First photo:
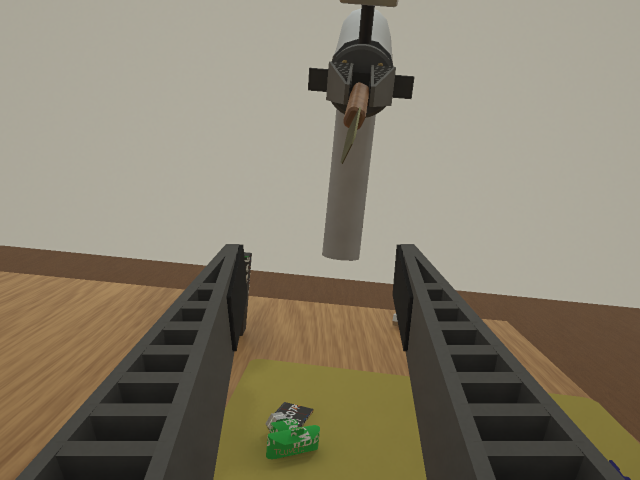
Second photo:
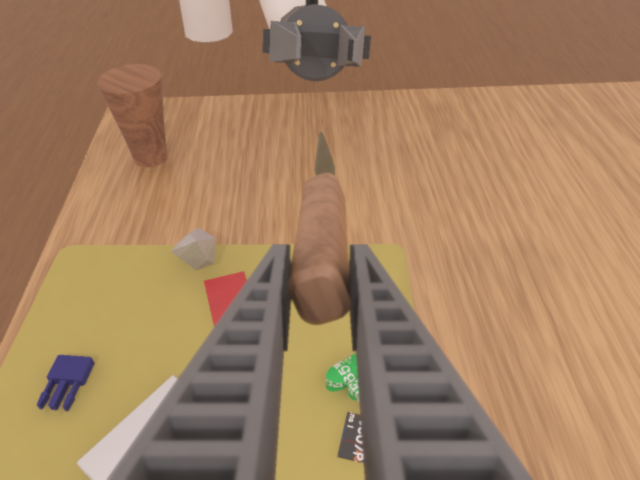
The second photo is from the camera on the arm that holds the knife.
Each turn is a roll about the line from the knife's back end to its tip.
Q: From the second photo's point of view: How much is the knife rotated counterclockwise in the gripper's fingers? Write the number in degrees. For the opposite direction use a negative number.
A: 21

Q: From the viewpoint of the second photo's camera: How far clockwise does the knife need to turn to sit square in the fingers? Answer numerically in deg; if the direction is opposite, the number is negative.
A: 21

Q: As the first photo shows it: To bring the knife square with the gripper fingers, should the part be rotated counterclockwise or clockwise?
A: counterclockwise
